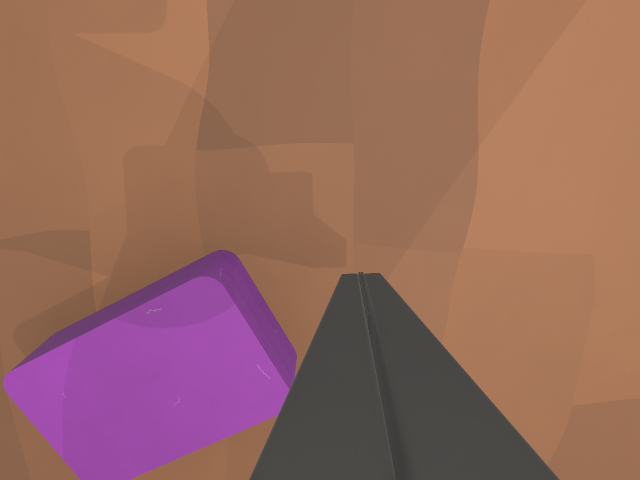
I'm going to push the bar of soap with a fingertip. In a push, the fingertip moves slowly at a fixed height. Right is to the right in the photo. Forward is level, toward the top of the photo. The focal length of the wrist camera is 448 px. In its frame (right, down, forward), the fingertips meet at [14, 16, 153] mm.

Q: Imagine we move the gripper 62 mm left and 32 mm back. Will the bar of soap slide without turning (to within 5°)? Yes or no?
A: Yes

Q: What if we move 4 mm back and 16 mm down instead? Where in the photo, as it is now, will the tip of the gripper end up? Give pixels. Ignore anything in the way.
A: [357, 279]

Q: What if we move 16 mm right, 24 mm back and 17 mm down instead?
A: [396, 327]
